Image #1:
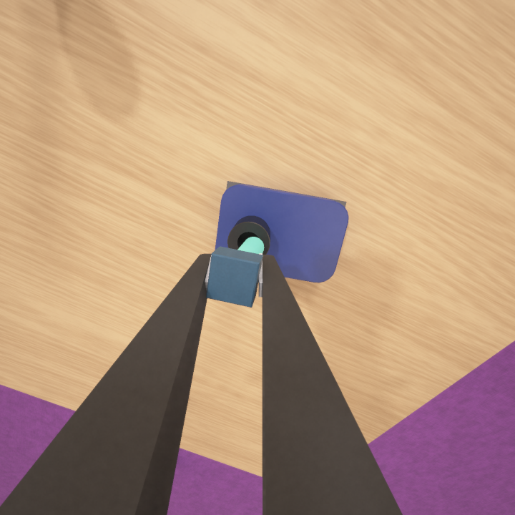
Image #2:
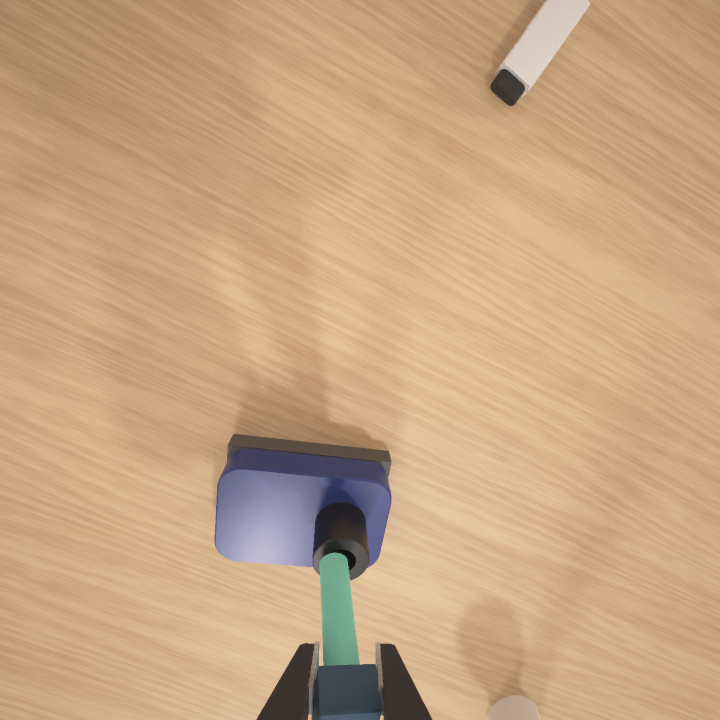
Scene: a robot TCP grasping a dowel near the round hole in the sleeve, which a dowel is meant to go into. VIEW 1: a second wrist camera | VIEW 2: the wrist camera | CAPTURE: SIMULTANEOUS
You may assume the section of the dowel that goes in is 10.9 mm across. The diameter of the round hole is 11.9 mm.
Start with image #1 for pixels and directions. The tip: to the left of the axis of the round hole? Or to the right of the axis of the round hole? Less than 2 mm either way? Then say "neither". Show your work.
Tip at x=253, y=246, round hole at x=248, y=243
Gap along the axis ≈ 1.6 mm
Pushed straight in, it lands at x=254, y=246
Its miss has a component of 6.1 px to the right
Scale that way ≈ 1.91 px/mm
Offset = 6.1 / 1.91 = 3.2 mm
Final answer: Right
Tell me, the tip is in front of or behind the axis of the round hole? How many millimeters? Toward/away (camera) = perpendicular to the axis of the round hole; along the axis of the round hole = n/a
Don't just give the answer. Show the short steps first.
Image #1: tip at x=253, y=246, round hole at x=248, y=243
Image #2: tip at x=333, y=561, round hole at x=341, y=561
Let g be the gap along the axis, d the offset away from image #1's camera, and s the offset to the right in image #1
s ≈ 3.2 mm
In image #1 it looks 1.0 mm out along the axis: 0.26 g + 0.96 d - 0.04 s = 1.0
In image #2 it looks 0.1 mm out along the axis: 0.72 g - 0.66 d - 0.19 s = 0.1
Solving: g = 1.7 mm, d = 0.7 mm
Final answer: 0.7 mm behind
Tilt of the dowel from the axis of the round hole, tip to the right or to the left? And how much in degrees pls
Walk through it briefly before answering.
Tip at x=253, y=246
50 mm back along its center line: x=233, y=278
If it were straight, that would be at x=244, y=284
The difference has a component of 11.8 px to the left
At about 2.89 px/mm, that's 11.8 / 2.89 = 4.1 mm
Its back end leans asin(4.1 / 50) = 5° that way, so its tip points to the right
Final answer: 5° right
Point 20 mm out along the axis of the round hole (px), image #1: x=244, y=253
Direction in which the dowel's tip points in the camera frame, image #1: [0.13, -0.26, 0.96]
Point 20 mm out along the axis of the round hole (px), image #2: x=341, y=608
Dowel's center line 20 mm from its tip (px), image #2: x=337, y=611
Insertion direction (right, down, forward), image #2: [-0.06, -0.32, 0.94]
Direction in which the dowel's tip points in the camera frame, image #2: [-0.13, -0.36, 0.92]
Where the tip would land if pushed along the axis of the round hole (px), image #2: x=333, y=558
